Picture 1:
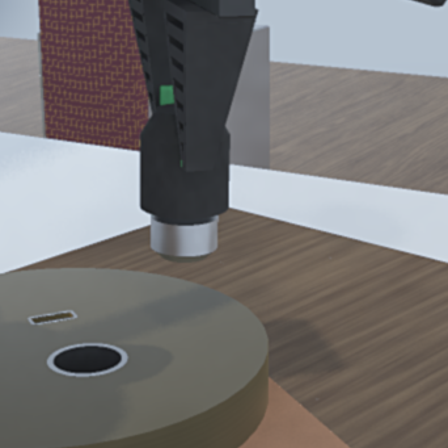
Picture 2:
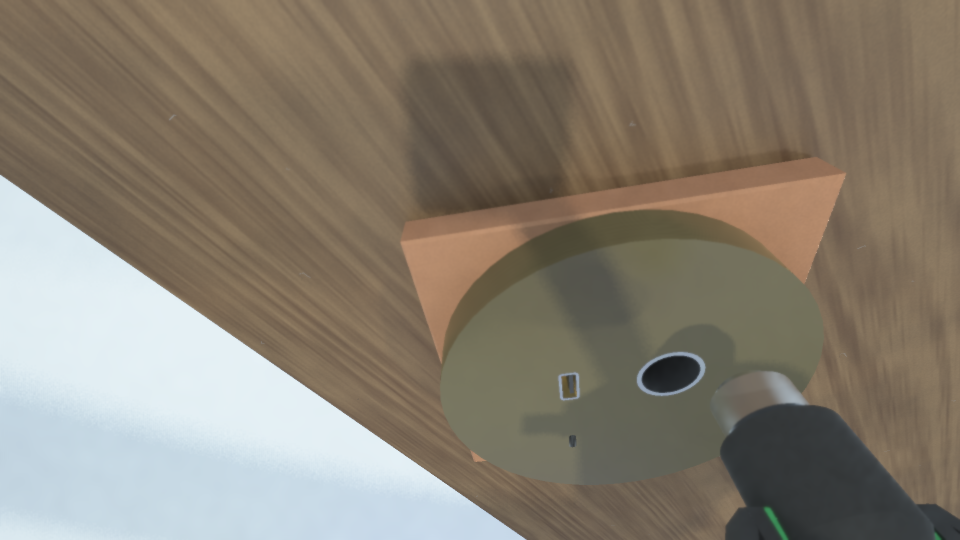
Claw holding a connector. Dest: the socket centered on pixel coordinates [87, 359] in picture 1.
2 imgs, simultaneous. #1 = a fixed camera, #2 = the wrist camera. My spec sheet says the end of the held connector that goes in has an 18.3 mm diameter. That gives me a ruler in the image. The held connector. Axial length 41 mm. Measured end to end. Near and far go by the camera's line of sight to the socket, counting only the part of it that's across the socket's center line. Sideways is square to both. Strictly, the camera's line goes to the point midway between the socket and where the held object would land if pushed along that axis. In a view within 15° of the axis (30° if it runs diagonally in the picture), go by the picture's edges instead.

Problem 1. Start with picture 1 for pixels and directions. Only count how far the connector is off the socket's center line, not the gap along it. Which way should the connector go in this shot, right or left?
It should go left.

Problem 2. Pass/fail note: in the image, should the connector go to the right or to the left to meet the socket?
To the left

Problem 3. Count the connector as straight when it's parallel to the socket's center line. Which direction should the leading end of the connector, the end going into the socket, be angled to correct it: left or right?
right

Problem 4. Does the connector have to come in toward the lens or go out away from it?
in

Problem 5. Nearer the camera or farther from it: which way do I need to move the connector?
Nearer the camera.
